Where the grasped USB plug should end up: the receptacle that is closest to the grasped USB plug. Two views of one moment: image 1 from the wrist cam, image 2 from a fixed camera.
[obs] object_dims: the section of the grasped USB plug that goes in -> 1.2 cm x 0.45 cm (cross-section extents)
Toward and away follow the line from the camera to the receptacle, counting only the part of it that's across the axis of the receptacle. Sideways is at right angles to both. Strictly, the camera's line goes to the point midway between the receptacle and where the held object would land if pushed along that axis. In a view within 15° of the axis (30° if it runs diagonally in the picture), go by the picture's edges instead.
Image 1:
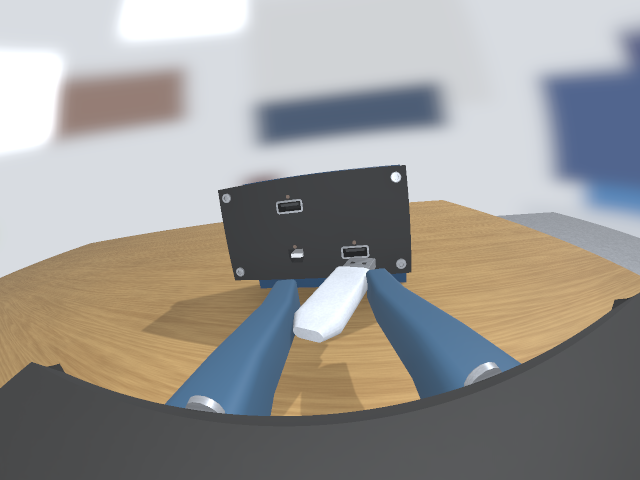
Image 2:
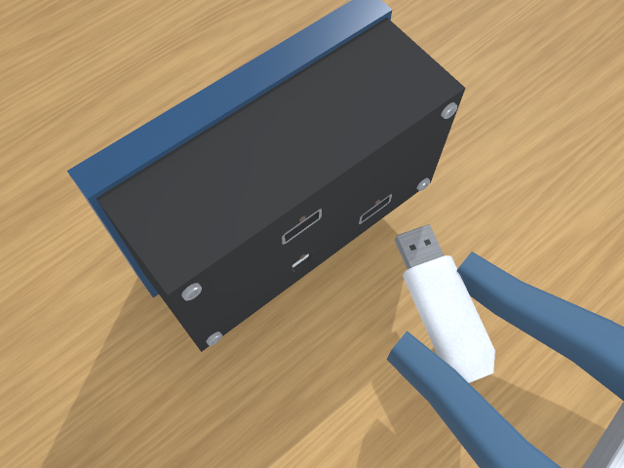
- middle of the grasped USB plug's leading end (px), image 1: [363, 262]
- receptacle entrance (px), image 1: [355, 252]
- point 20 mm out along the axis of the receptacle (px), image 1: [352, 265]
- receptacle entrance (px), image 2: [375, 209]
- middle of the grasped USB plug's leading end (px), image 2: [411, 231]
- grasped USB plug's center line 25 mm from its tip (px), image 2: [442, 301]
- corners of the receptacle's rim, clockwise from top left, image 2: [362, 216], [390, 195], [388, 202], [360, 222]
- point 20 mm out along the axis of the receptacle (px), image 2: [416, 252]
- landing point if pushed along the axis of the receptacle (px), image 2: [384, 203]
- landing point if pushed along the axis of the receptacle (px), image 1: [363, 253]
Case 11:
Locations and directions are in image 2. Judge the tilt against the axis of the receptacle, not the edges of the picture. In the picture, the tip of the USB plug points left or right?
right
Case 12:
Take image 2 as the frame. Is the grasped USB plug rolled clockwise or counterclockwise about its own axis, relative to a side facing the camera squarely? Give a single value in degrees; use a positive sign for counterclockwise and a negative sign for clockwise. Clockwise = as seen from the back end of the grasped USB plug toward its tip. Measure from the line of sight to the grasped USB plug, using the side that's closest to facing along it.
-19
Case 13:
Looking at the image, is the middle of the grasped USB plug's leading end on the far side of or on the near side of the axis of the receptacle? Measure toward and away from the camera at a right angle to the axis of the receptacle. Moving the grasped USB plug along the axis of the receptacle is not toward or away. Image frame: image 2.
far side
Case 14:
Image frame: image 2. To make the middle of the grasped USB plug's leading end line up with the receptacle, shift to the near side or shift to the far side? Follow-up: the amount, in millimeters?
near side, 2.5 mm
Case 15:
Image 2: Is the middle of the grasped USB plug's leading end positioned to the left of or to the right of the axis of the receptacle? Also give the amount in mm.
right, 3.5 mm
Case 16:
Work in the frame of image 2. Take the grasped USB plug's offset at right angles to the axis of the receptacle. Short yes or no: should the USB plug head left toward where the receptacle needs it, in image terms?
Yes
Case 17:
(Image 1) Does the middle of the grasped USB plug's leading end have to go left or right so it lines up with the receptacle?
left
